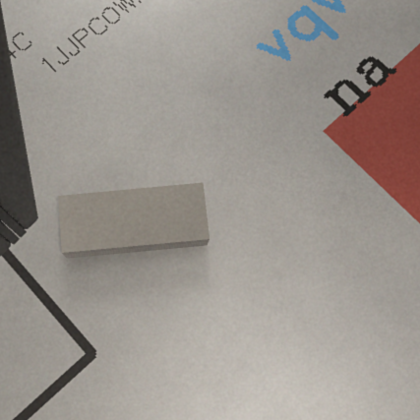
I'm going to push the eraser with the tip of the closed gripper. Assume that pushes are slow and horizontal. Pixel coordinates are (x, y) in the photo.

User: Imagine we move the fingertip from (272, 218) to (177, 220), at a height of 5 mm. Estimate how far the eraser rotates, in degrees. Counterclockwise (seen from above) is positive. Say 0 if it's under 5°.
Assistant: 0
